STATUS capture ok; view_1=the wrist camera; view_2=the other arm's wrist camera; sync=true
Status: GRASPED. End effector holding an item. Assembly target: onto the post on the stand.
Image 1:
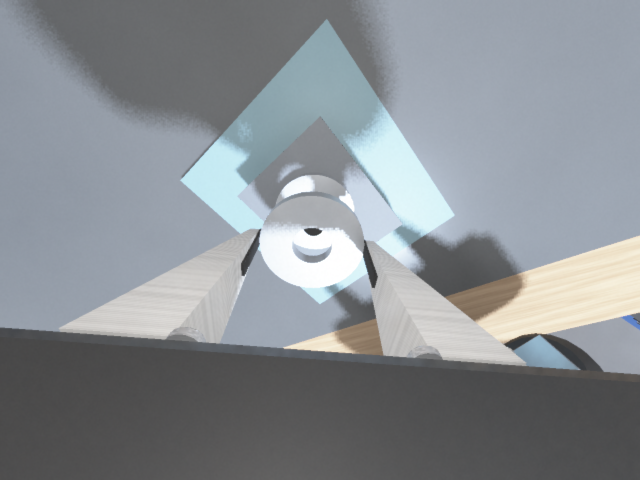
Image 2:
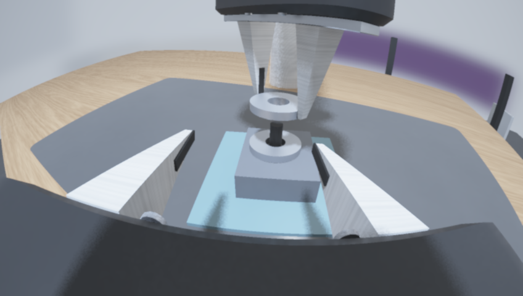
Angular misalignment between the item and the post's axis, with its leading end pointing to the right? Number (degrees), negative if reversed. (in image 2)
0
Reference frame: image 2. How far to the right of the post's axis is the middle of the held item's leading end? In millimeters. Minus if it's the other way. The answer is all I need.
0.2
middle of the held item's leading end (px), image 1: (312, 239)
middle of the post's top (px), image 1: (313, 226)
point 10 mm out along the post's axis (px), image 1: (312, 236)
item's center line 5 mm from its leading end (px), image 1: (312, 244)
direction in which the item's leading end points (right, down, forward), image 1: [-0.01, -0.45, 0.89]
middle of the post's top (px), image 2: (276, 124)
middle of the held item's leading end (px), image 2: (277, 108)
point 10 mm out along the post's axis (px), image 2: (277, 112)
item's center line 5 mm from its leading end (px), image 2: (278, 102)
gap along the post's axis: 13.1 mm
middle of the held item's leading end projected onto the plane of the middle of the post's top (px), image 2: (276, 124)
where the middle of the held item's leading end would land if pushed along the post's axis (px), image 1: (313, 226)
